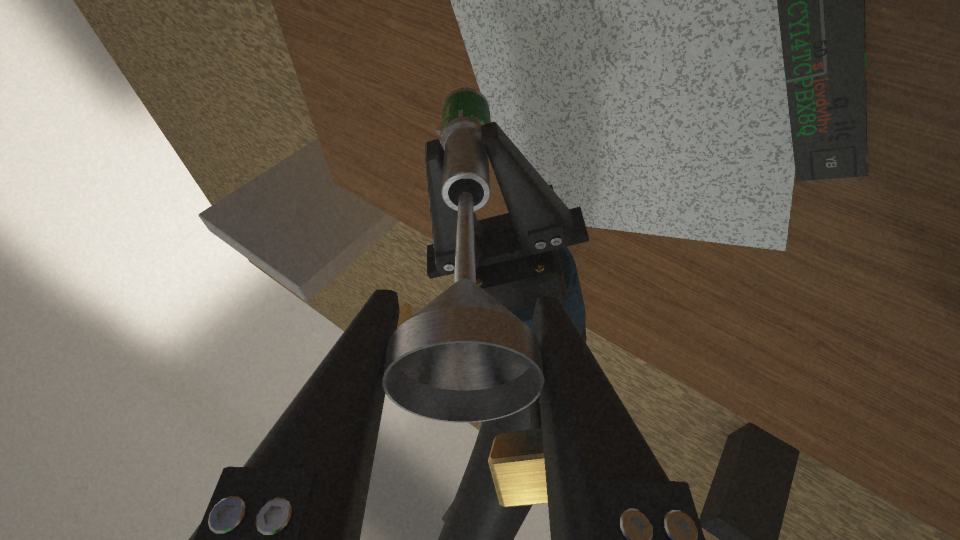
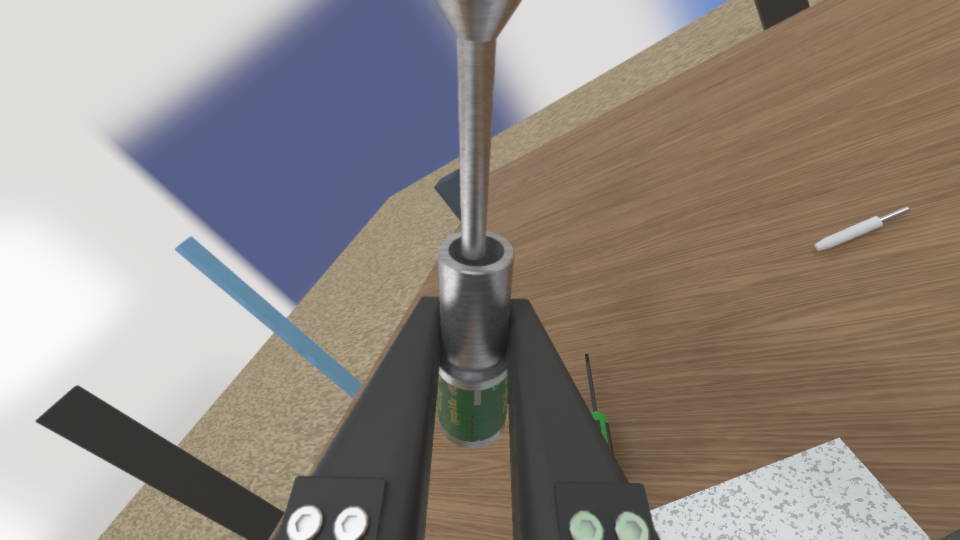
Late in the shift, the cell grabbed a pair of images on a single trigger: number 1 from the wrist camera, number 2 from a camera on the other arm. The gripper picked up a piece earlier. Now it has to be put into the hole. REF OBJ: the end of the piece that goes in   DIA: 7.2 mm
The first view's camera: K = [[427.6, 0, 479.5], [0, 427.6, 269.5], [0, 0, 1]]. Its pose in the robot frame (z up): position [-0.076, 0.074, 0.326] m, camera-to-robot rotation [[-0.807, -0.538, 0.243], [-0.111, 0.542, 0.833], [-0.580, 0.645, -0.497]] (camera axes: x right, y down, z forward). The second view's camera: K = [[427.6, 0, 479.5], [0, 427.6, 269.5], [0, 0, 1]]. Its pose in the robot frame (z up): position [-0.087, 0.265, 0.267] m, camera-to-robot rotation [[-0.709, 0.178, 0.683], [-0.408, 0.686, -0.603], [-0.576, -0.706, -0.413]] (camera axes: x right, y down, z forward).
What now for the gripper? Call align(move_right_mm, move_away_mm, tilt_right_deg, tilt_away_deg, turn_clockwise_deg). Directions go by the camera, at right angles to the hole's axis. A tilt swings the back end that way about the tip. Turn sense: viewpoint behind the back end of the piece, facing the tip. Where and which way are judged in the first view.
align(0.1, -1.9, 0, 0, 0)
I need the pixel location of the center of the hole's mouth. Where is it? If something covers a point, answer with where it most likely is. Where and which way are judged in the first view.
(466, 193)
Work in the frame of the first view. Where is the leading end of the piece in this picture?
(465, 197)
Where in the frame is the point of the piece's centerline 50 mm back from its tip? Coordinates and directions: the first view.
(464, 293)
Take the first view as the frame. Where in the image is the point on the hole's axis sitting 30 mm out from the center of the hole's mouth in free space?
(466, 245)
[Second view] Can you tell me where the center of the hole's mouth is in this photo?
(476, 249)
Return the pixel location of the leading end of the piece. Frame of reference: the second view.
(473, 253)
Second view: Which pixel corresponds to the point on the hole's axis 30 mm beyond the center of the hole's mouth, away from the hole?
(479, 130)
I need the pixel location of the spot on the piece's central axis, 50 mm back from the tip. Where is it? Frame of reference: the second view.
(477, 19)
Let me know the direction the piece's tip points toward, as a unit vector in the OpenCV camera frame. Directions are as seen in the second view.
[-0.02, 0.80, 0.60]
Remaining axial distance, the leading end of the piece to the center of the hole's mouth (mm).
0 mm
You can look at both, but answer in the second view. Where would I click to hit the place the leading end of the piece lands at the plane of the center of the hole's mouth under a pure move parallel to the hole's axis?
(473, 253)
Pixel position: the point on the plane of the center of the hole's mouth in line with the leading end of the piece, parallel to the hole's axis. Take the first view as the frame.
(465, 197)
